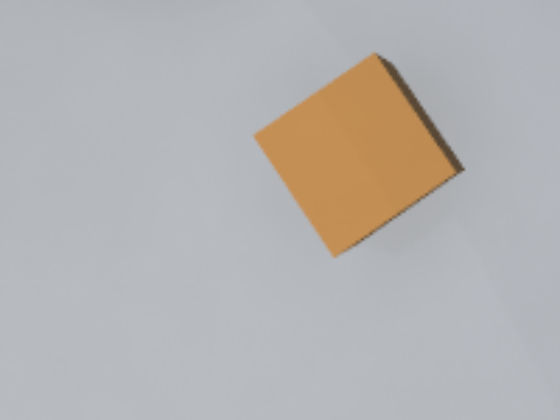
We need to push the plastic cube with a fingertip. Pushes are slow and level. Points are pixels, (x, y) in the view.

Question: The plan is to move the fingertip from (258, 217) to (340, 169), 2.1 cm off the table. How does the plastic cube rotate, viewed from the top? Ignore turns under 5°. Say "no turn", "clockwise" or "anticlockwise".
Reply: no turn
